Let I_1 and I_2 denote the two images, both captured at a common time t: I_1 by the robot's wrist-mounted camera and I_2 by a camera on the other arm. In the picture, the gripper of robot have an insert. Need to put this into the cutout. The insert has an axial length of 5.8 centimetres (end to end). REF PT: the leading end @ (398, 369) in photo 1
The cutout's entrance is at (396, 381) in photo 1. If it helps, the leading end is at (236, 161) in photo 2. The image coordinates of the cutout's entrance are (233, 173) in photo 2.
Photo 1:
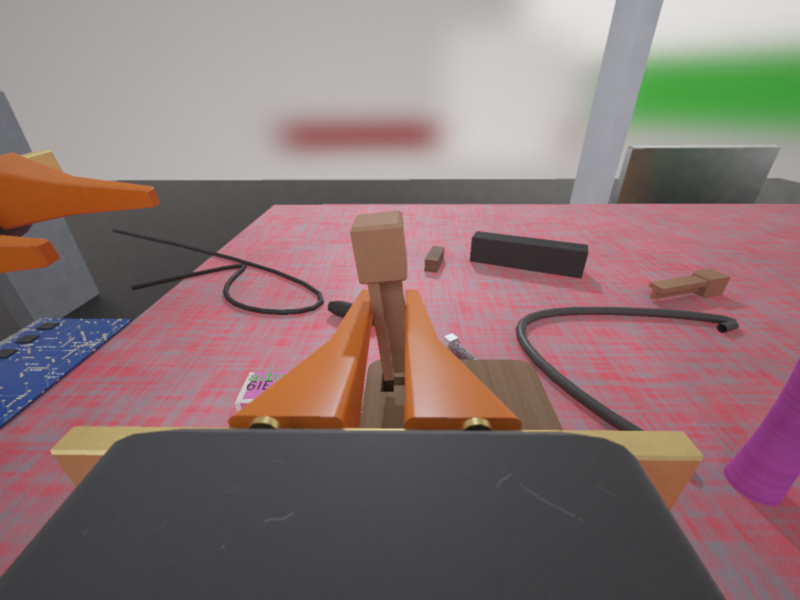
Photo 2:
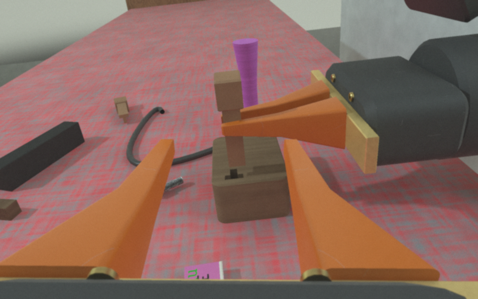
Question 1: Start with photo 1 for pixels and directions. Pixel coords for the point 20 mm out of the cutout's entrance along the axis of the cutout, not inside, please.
(395, 339)
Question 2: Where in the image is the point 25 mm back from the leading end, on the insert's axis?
(390, 313)
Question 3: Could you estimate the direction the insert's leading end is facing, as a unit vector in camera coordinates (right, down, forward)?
[0.11, 0.86, 0.49]
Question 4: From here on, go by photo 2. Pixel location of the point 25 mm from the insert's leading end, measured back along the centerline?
(233, 127)
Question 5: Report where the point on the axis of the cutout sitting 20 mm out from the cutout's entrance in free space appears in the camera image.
(230, 146)
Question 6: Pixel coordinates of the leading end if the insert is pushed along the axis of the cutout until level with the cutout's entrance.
(238, 172)
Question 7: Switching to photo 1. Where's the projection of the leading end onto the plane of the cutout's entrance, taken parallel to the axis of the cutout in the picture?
(398, 386)
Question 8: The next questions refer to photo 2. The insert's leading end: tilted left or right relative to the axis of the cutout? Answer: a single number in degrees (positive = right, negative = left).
0
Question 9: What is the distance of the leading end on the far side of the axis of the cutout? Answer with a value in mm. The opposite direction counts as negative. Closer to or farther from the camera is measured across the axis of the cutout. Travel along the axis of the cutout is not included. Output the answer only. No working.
0.9
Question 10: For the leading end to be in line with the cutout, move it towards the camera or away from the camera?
towards
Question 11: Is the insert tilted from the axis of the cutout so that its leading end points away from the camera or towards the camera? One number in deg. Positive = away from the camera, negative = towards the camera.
6
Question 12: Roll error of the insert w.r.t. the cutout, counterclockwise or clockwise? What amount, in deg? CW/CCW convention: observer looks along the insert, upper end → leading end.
0 degrees
